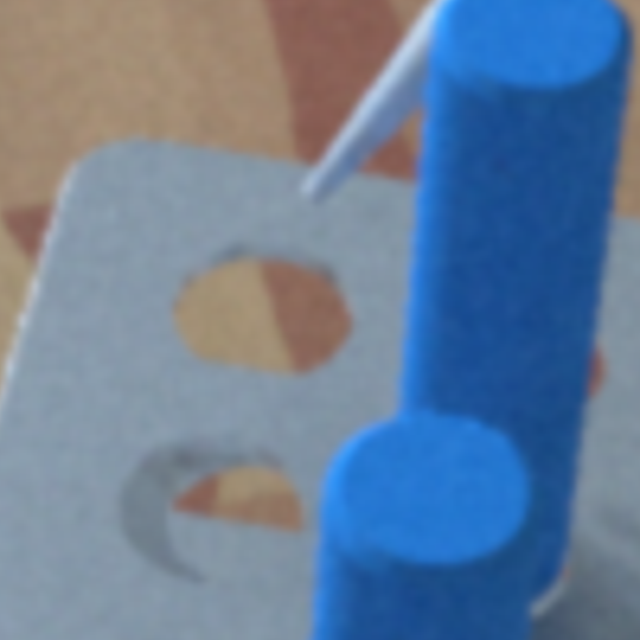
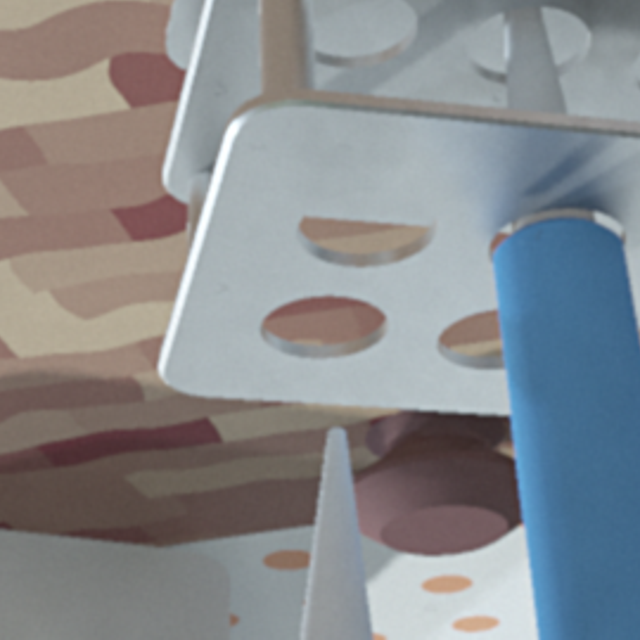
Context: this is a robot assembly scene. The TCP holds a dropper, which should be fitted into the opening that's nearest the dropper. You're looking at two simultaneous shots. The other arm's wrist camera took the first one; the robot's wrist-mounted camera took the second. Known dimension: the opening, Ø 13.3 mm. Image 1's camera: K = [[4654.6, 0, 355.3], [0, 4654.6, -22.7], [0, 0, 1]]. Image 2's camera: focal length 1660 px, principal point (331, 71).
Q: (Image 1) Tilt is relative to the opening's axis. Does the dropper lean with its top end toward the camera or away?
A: away
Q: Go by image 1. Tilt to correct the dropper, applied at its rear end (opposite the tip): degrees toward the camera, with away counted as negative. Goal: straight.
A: 5.0°
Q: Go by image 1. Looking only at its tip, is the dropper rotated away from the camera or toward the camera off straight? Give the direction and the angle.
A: Toward the camera, 5.0°
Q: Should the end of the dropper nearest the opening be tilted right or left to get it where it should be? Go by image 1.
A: right
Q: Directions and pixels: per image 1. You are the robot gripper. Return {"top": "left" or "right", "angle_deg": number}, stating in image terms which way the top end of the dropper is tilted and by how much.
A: {"top": "right", "angle_deg": 28.8}
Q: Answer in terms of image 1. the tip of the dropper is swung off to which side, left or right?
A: left
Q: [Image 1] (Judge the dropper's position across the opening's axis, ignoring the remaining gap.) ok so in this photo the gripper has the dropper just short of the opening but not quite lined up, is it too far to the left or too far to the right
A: too far to the right
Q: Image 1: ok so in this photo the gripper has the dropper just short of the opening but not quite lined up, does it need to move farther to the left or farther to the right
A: farther to the left
